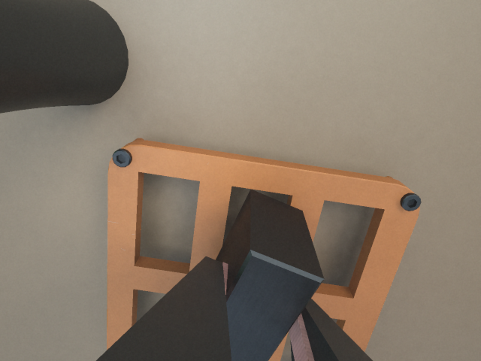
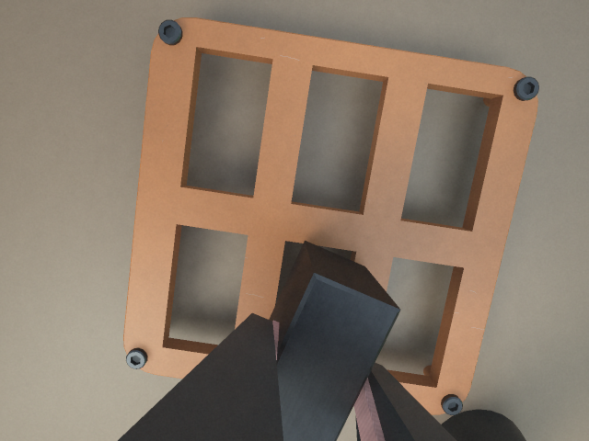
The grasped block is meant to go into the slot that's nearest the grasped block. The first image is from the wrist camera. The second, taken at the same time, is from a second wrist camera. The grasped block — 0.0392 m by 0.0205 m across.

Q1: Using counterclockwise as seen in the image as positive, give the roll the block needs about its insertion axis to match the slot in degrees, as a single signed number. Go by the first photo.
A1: 14.9

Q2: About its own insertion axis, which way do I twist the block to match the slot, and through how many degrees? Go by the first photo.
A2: Counterclockwise, through 14.9 degrees.
